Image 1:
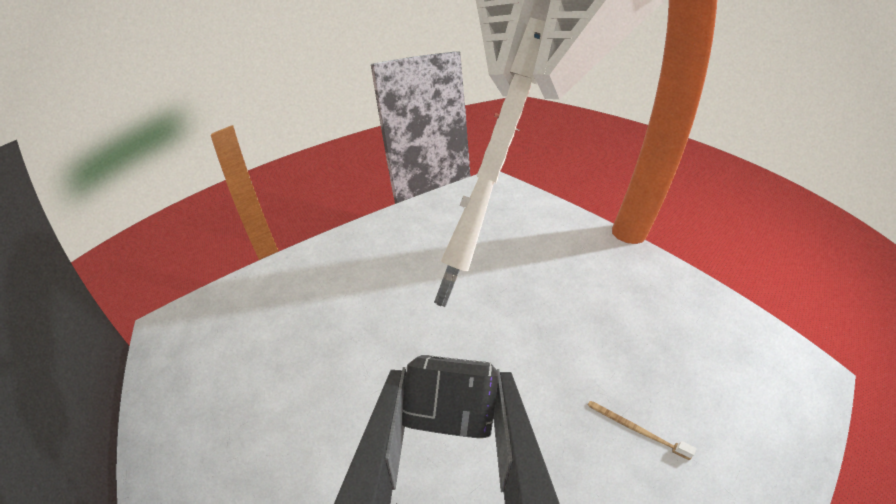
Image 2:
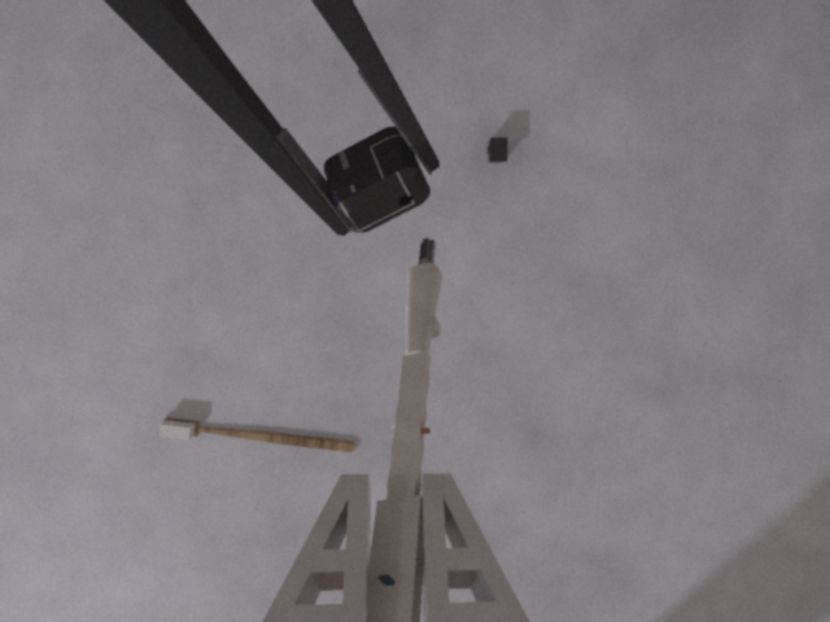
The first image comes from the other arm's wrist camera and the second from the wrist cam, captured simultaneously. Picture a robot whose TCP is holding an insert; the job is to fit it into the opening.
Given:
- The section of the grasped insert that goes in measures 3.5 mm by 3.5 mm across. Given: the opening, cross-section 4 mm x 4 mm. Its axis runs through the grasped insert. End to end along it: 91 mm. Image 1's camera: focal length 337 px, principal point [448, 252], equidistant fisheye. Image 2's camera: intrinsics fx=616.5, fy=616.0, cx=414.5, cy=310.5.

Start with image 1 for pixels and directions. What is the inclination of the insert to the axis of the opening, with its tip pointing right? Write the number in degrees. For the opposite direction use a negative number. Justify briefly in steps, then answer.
Tip at [439, 304]
50 mm back along its center line: [501, 138]
If it were straight, that would be at [457, 147]
The difference has a component of 39.7 px right
At about 3.33 px/mm, that's 39.7 / 3.33 = 11.9 mm
Its tail end leans asin(11.9 / 50) = 14° that way, so its tip points left
=> -14
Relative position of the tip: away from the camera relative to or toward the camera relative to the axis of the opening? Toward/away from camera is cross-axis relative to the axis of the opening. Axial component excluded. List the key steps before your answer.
Image 1: tip at [439, 304], opening at [437, 357]
Image 2: tip at [428, 242], opening at [405, 200]
Let g be the gap along the axis, d the offset away from image 1's camera, and s the offset to the right in image 1
s ≈ -0.9 mm
In image 1 it looks 15.1 mm out along the axis: 0.99 g + 0.11 d = 15.1
In image 2 it looks 11.9 mm out along the axis: 0.73 g + 0.66 d + 0.17 s = 11.9
Solving: g = 15.1 mm, d = 1.6 mm
=> away
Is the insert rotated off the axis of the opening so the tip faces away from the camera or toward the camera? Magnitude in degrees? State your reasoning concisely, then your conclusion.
If it were straight, the insert would be seen about 93° from end-on
It's seen about 74° from end-on
Its tail end leans 93 - 74 = 19° toward the camera, so its tip points away from the camera
=> away, 19 deg
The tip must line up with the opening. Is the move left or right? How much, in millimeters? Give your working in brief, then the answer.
Tip at [439, 304], opening at [437, 357]
Gap along the axis ≈ 15.1 mm
Pushed straight in, it lands at [434, 356]
Its miss has a component of 3.0 px left
Scale that way ≈ 3.57 px/mm
Offset = 3.0 / 3.57 = 0.8 mm
=> right, 0.8 mm
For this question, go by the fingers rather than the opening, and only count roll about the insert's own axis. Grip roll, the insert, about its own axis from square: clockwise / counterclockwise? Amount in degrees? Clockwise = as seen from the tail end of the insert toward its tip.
Can't tell exactly from this view: probably between 4 deg counterclockwise and 37 deg counterclockwise. A closer look or another angle would help.
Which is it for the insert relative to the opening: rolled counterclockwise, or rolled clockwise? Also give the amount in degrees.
Can't tell exactly from this view: somewhere between 15 deg clockwise and 17 deg counterclockwise. A closer look or another angle would help.
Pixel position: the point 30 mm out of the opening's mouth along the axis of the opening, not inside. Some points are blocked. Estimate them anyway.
[448, 252]
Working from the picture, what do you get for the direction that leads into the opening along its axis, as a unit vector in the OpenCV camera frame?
[-0.11, 0.97, -0.21]
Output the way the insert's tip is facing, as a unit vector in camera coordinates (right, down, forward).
[-0.34, 0.93, 0.12]
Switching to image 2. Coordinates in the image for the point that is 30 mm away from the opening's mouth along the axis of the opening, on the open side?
[441, 287]
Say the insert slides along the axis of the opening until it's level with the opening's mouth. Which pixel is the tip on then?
[410, 201]
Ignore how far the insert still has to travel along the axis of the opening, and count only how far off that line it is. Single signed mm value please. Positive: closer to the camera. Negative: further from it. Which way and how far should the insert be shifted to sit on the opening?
1.2
